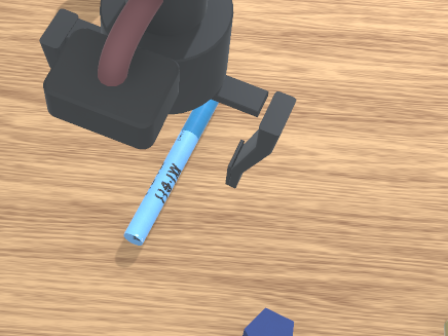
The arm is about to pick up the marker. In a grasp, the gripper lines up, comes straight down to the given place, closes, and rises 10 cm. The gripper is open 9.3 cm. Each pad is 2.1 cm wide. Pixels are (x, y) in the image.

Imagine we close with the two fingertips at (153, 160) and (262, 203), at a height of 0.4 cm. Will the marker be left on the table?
No
